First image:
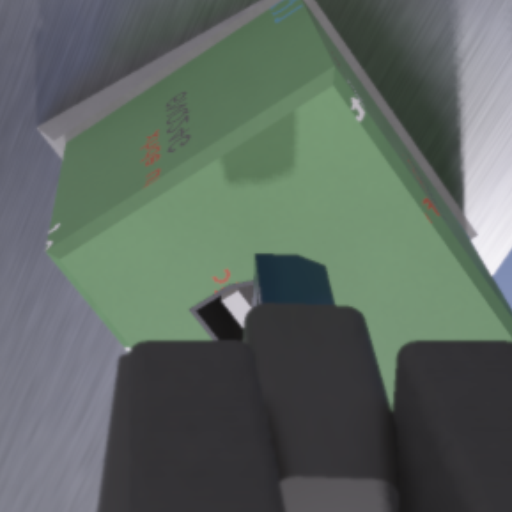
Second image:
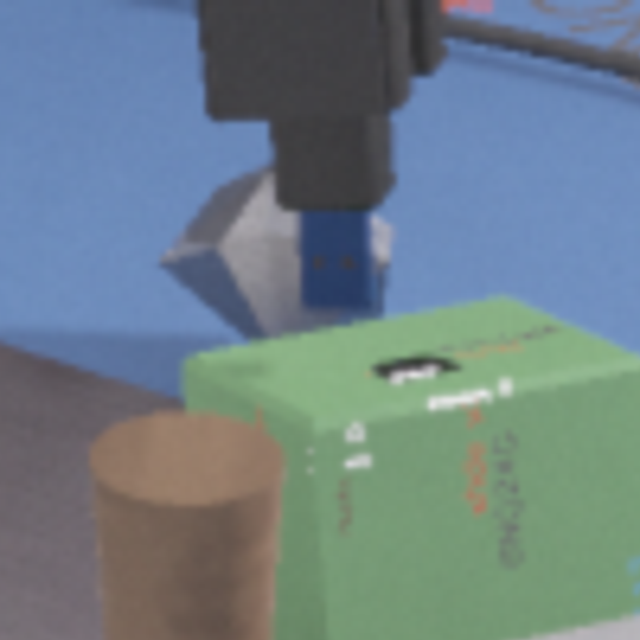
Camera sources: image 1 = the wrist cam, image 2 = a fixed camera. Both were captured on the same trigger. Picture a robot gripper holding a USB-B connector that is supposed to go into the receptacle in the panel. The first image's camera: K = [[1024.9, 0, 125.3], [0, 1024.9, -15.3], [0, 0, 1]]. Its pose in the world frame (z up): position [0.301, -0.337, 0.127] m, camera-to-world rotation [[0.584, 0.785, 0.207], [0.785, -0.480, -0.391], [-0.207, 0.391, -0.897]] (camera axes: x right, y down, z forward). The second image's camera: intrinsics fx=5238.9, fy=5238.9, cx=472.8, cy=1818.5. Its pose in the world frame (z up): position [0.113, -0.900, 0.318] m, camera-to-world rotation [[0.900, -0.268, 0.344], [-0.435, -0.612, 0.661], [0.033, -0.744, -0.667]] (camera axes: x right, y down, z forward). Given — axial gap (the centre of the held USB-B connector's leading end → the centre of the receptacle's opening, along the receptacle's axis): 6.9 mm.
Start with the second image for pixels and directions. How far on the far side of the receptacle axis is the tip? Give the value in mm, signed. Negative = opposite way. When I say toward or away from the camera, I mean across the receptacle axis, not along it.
5

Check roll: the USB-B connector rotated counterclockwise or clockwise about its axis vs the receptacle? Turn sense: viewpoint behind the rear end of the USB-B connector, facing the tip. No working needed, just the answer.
clockwise

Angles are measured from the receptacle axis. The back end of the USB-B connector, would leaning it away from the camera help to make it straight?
Yes

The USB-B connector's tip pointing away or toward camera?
away

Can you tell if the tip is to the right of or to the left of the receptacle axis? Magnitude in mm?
8 mm left

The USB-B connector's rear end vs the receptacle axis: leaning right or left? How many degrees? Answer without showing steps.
0.7 deg right
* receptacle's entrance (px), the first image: (246, 320)
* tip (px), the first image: (288, 286)
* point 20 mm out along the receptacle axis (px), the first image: (266, 445)
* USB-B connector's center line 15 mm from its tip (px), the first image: (305, 382)
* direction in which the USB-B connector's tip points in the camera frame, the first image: [0.05, -0.29, 0.96]
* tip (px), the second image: (342, 302)
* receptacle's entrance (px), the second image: (413, 367)
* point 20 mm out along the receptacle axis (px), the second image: (401, 193)
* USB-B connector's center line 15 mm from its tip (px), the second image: (334, 172)
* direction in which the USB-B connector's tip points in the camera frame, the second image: [0.05, 0.85, 0.53]
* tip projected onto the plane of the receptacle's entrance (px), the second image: (347, 361)
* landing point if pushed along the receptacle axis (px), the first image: (280, 252)

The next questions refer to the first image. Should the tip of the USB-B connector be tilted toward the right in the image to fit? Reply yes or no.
no

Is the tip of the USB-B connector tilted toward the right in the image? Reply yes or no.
yes
